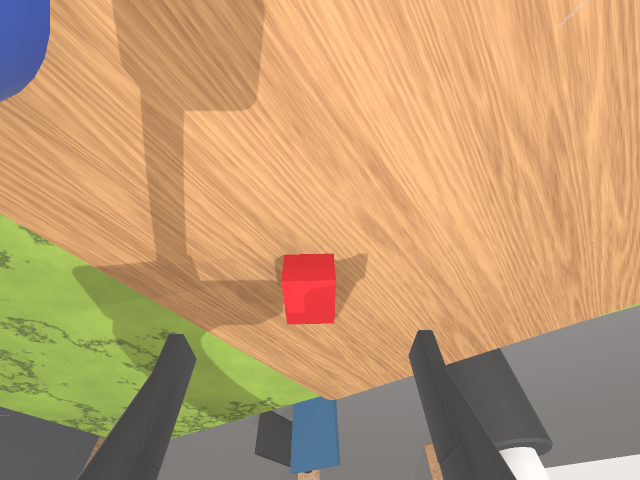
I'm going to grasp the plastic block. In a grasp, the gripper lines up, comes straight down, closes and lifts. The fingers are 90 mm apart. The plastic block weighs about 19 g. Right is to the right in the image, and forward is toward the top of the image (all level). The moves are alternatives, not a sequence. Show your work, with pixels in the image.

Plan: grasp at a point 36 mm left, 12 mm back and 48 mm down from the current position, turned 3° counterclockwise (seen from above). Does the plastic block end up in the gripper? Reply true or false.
Open fingertips: [162, 283] and [321, 276]
Their height above the table: 8 mm
Way in: a finger hits the plastic block at [332, 303].
Answer: false

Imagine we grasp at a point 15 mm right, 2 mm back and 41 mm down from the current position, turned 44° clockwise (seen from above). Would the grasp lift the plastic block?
Open fingertips: [264, 226] and [386, 309]
Their height above the table: 15 mm
Way in: clear.
The fingers overlap it by 5 mm from their tips.
They meet a corner or a slope.
That's too steep for friction to hold.
Answer: No

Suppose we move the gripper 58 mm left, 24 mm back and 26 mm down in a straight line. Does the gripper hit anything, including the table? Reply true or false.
Path of the gripper's tip: [302, 344] to [195, 325]
Height above the table: 56 mm to 30 mm
Nothing is in the way.
Answer: false

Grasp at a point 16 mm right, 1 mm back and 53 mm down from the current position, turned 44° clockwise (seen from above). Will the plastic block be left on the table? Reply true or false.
Open fingertips: [269, 211] and [384, 293]
Their height above the table: 3 mm
Way in: clear.
The fingers overlap it by 18 mm from their tips.
They meet a corner or a slope.
That's too steep for friction to hold.
Answer: true

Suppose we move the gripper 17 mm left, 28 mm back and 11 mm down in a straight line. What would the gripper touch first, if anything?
Path of the gripper's tip: [302, 344] to [271, 356]
Height above the table: 56 mm to 46 mm
Nothing is in the way.
Answer: Nothing
